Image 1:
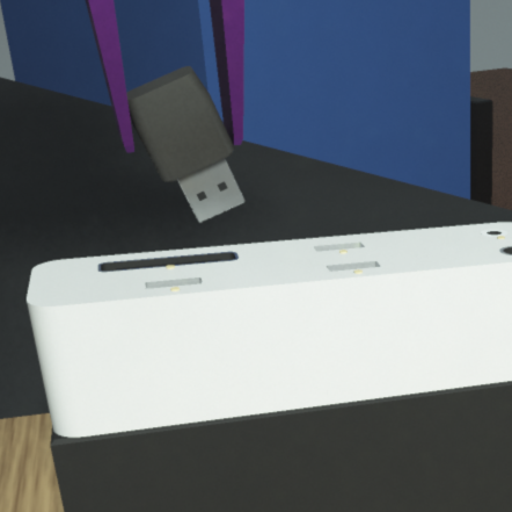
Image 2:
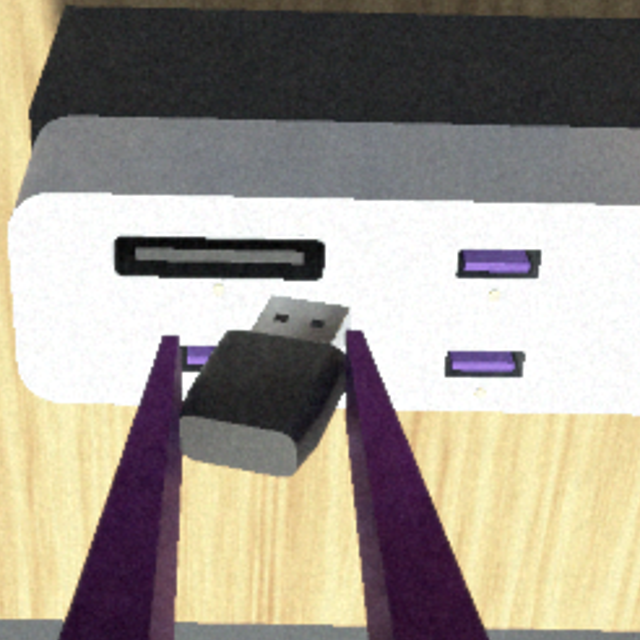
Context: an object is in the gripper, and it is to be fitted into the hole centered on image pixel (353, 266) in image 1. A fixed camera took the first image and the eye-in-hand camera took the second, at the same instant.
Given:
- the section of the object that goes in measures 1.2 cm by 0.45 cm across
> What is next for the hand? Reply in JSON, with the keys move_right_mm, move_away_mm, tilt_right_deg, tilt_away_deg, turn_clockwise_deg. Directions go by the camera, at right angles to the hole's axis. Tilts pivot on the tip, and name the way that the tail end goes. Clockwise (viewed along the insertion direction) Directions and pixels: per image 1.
{"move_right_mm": 30.1, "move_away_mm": -11.0, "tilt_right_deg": 19, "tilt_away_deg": 10, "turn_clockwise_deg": 3}
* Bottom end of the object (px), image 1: [220, 209]
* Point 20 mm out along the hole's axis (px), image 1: [349, 181]
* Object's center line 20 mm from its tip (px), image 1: [182, 131]
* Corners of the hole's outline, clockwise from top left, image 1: [325, 265], [376, 260], [381, 266], [329, 271]
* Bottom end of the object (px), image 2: [311, 312]
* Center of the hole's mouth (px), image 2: [484, 364]
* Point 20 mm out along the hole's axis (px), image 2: [504, 434]
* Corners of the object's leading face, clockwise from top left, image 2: [271, 293], [352, 305], [352, 331], [272, 319]
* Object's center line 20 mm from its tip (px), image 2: [266, 393]
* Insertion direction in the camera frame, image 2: [0.00, -0.57, 0.82]
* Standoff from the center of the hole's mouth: 12 mm
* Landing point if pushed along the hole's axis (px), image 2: [308, 274]
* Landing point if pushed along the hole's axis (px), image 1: [226, 259]
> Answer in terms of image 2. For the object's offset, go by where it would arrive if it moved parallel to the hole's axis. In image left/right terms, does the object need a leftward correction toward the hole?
No
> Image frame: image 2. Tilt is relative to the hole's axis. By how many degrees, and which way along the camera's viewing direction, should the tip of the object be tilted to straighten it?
2° away from the camera
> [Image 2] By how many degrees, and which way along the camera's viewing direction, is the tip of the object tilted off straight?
2° toward the camera
